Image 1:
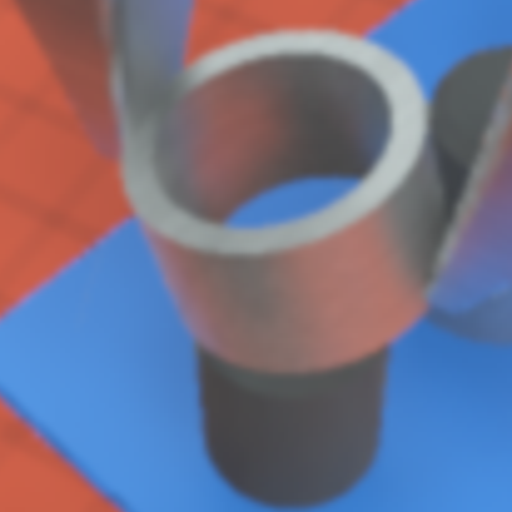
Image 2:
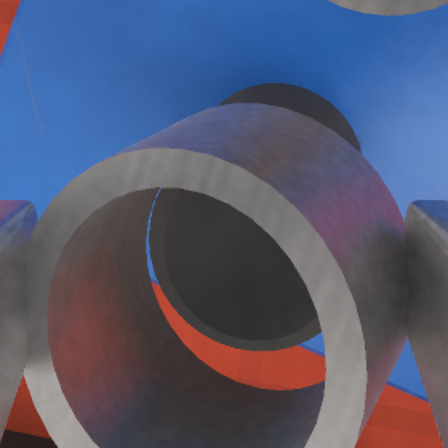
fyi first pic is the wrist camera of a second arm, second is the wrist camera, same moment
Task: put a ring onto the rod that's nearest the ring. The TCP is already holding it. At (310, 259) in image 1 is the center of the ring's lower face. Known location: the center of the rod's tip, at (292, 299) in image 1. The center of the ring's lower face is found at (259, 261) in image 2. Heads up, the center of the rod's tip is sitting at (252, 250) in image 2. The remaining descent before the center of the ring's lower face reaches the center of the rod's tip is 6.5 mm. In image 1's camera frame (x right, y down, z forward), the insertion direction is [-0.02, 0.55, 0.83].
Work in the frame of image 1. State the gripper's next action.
Swing the ring's tail end 13 degrees to the right and 6 degrees nearer to the camera, pivoting on its leading end. Shift the ring 2 mm to the left and 1 mm nearer to the camera. Then slide it straight on.

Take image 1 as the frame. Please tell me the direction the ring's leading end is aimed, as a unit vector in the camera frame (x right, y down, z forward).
[0.20, 0.63, 0.75]

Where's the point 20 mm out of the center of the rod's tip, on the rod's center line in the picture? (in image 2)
(224, 339)

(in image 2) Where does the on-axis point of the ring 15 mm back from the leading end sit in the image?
(195, 324)

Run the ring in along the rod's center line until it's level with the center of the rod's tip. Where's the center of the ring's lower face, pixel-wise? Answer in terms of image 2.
(266, 237)

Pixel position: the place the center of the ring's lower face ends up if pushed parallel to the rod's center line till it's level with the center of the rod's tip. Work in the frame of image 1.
(309, 294)

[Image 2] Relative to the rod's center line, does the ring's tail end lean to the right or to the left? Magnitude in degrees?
left, 13 degrees

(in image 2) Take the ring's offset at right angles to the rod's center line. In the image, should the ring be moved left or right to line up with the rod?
Left

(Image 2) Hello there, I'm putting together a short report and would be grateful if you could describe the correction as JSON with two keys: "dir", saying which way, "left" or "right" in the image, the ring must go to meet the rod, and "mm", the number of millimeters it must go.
{"dir": "left", "mm": 1}
